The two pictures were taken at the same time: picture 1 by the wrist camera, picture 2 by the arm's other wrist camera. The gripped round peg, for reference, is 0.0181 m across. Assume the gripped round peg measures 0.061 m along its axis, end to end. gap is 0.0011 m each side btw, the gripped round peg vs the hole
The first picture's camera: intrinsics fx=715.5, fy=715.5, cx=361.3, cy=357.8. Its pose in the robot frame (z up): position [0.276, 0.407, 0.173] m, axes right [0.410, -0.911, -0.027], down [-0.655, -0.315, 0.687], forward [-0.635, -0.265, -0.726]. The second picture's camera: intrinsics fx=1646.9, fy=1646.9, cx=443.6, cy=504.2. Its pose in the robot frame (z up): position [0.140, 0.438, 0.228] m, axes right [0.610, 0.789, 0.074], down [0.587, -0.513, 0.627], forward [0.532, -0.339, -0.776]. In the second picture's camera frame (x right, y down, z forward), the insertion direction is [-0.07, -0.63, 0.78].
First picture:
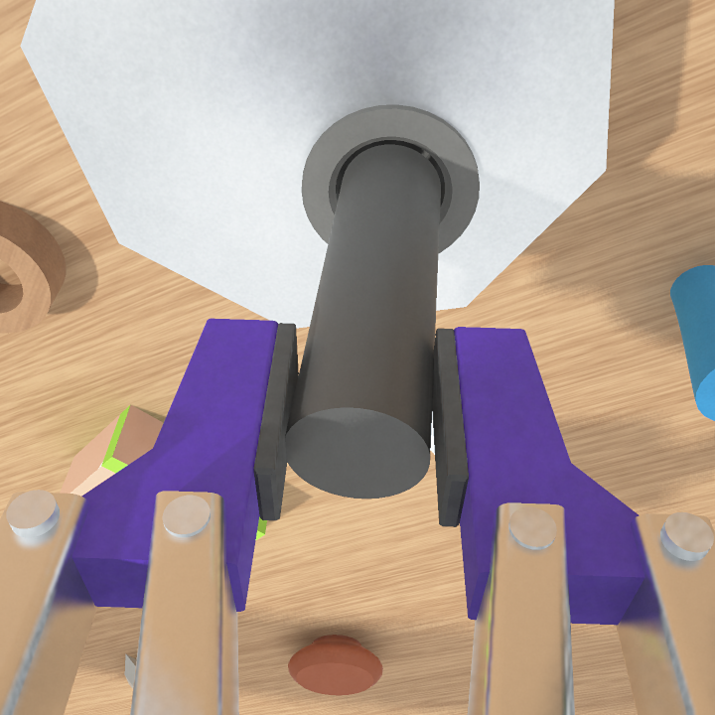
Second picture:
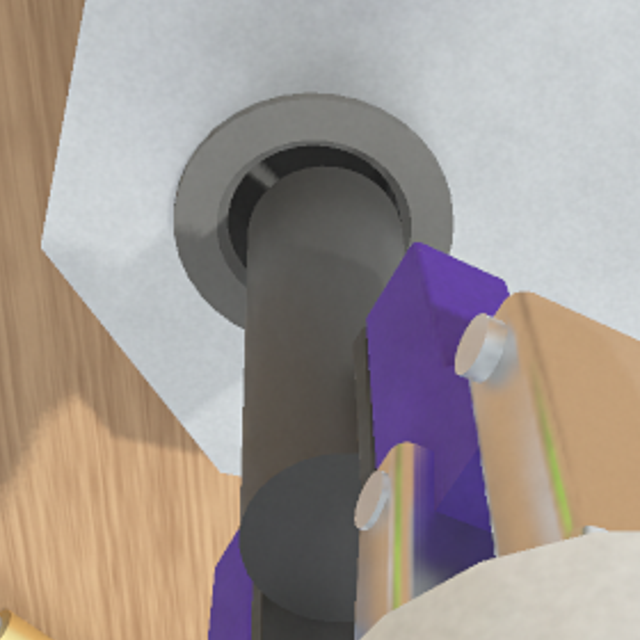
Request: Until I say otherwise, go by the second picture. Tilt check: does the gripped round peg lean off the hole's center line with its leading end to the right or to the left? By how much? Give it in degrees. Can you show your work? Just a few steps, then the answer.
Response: Leading end at [325, 238]
50 mm back along its center line: [339, 473]
If it were straight, that would be at [335, 506]
The difference has a component of 5.3 px to the right
At about 10.8 px/mm, that's 5.3 / 10.8 = 0.5 mm
Its tail end leans asin(0.5 / 50) = 1° that way, so its leading end points to the left
Answer: 1° left
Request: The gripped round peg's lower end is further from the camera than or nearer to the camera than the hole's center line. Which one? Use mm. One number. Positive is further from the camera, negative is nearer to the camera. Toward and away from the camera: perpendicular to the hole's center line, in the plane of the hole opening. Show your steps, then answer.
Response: The second picture: leading end at [325, 238], hole at [314, 229]
The first picture: leading end at [391, 190], hole at [390, 194]
Let g be the gap along the axis, d the offset away from the second picture's camera, and s the offset to the right in the second picture
s ≈ 1.2 mm
In the second picture it looks 1.1 mm out along the axis: 0.49 g + 0.87 d - 0.01 s = 1.1
In the first picture it looks -0.8 mm out along the axis: 0.51 g - 0.37 d - 0.78 s = -0.8
Solving: g = 0.8 mm, d = 0.8 mm
Answer: +0.8
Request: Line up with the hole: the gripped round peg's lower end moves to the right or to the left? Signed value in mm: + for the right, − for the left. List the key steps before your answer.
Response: Leading end at [325, 238], hole at [314, 229]
Gap along the axis ≈ 0.8 mm
Pushed straight in, it lands at [325, 235]
Its miss has a component of 10.4 px to the right
Scale that way ≈ 8.55 px/mm
Offset = 10.4 / 8.55 = 1.2 mm
Answer: -1.2
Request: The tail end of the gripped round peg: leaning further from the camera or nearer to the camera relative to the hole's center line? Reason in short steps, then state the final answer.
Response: If it were straight, the gripped round peg would be seen about 30° from end-on
It's seen about 25° from end-on
Its tail end leans 30 - 25 = 5° nearer to the camera, so its leading end points further from the camera
Answer: nearer
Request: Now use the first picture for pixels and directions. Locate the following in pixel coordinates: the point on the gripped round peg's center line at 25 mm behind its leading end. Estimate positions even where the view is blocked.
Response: [380, 275]
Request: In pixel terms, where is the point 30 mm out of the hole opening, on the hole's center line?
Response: [390, 296]
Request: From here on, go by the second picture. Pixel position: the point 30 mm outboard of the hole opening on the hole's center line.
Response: [318, 374]
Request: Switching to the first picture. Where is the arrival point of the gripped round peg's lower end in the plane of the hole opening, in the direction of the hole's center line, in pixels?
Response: [391, 187]
